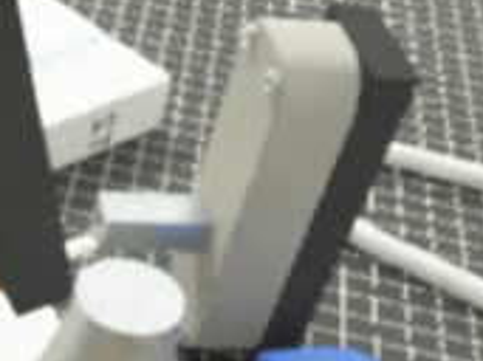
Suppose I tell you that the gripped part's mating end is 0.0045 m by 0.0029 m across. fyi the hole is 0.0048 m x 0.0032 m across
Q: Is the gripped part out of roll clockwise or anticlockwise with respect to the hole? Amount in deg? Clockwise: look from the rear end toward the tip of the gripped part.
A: Hard to tell from this view: somewhere between 21° clockwise and 41° anticlockwise. A closer look or another angle would help.
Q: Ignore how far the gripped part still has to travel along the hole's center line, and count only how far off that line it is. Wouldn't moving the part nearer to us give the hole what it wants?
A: No
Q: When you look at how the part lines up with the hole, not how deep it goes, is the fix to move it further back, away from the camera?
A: Yes
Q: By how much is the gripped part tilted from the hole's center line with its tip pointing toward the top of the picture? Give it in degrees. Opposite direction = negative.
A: +15
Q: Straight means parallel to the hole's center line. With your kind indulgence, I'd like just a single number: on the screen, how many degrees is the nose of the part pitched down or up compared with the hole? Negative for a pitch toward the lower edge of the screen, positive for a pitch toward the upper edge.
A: +15°
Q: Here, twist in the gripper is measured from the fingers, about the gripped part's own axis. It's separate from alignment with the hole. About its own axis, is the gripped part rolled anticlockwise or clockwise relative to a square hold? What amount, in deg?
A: Can't tell exactly from this view: somewhere between 23° clockwise and 38° anticlockwise. A closer look or another angle would help.
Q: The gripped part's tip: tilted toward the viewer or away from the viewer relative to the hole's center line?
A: Away
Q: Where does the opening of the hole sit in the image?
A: (98, 220)
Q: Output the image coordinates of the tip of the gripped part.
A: (90, 244)
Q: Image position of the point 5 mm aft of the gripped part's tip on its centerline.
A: (73, 249)
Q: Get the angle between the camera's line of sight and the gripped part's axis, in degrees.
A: 48
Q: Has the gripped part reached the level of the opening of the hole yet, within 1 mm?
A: No
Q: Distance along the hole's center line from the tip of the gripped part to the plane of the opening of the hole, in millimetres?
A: 8 mm
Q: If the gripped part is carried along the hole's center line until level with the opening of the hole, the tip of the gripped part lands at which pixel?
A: (126, 245)
